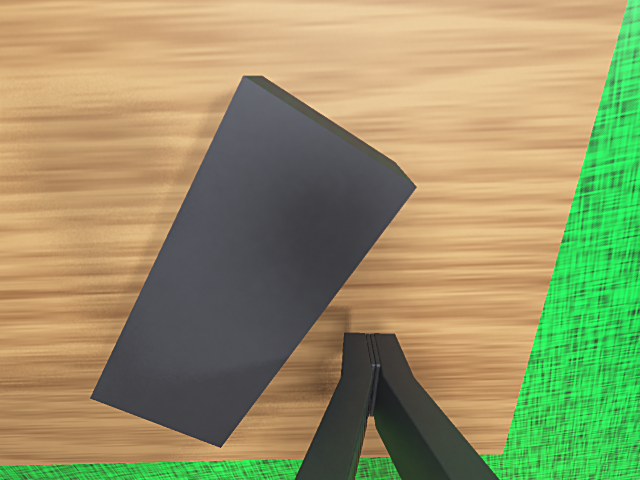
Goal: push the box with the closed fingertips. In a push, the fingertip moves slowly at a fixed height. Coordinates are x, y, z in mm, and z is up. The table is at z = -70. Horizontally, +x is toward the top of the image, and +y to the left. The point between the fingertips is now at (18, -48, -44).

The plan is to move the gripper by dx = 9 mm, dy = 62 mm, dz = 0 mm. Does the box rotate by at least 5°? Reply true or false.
true
